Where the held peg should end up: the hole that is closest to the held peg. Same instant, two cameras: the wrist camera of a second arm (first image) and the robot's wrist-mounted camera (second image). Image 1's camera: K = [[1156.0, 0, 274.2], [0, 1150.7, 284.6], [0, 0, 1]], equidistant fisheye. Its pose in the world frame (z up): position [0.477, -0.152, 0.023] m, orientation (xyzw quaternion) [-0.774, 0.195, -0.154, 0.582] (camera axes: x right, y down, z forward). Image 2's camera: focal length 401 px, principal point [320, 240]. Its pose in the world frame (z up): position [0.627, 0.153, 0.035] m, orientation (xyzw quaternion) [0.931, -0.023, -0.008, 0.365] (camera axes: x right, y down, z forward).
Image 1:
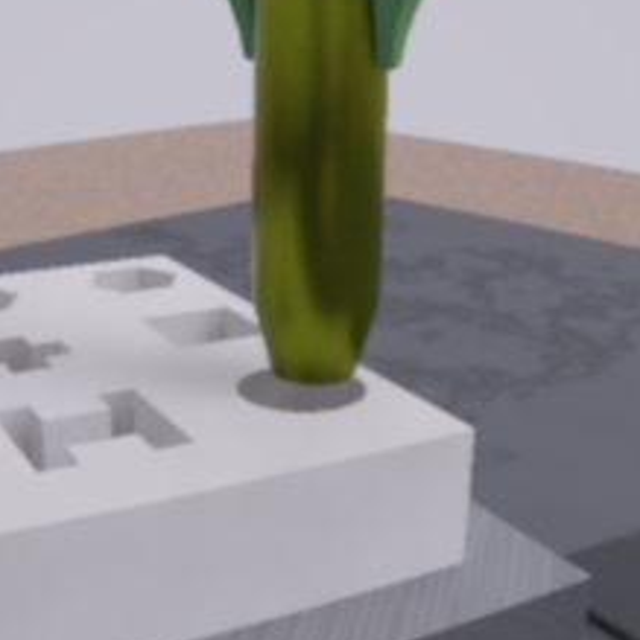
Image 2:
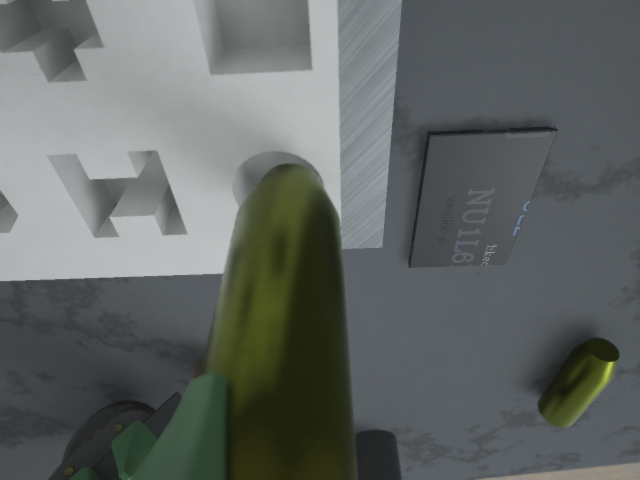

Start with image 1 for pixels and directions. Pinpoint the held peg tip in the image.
[313, 370]

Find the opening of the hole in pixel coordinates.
[301, 388]

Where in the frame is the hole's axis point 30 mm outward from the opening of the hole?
[304, 268]

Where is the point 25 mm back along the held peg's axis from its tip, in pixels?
[316, 272]

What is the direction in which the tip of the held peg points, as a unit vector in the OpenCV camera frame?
[-0.02, 0.96, 0.27]

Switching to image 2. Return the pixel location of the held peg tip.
[291, 190]

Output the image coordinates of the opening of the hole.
[278, 191]

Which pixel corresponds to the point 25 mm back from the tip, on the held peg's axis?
[287, 241]

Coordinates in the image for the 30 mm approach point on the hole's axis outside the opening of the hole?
[270, 253]

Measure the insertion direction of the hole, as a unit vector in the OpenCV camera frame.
[0.00, -0.68, 0.73]

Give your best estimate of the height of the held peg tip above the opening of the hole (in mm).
2.9

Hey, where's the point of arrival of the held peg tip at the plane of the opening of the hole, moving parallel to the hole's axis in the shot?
[291, 185]

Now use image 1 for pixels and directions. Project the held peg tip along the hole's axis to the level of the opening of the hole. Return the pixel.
[313, 381]

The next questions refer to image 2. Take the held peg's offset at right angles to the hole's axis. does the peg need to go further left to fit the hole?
yes

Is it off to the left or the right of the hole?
right

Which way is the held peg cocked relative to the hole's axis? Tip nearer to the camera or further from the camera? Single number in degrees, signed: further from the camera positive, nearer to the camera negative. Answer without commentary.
0

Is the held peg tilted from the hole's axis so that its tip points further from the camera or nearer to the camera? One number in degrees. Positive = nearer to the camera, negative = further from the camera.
0

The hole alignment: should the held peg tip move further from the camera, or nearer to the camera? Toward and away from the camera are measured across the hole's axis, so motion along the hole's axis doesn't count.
further

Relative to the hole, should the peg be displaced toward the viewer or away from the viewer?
Away from the viewer

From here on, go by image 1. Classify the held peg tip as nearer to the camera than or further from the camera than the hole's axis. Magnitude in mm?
4.7 mm further

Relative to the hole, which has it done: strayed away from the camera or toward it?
away
